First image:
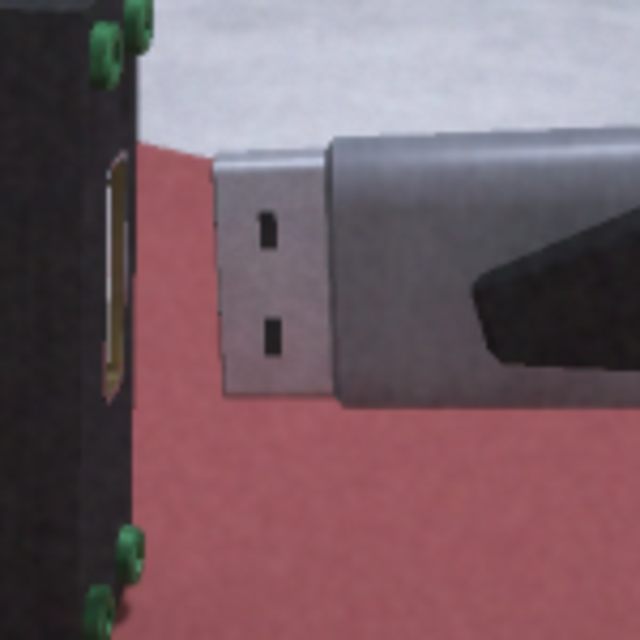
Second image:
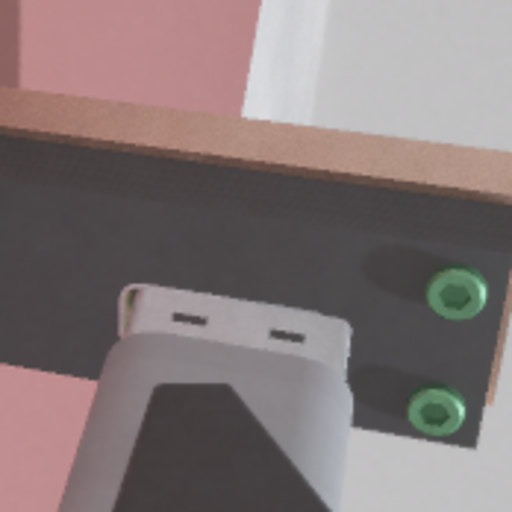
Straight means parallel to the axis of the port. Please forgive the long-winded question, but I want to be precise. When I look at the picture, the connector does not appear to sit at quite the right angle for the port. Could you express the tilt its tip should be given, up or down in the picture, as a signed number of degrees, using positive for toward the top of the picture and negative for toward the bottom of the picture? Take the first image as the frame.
+6°
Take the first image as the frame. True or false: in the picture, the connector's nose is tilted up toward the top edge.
False
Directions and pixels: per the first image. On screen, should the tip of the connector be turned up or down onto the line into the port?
up
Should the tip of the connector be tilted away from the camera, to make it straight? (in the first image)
Yes
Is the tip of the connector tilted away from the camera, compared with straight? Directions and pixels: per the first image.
No
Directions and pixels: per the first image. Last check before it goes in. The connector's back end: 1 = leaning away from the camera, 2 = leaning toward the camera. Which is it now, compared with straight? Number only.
1
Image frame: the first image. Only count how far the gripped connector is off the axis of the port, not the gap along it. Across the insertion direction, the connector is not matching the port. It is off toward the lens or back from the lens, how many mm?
Toward the lens, 9.3 mm.
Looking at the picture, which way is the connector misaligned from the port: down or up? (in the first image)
Up
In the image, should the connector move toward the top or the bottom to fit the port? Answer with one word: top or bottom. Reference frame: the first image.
bottom
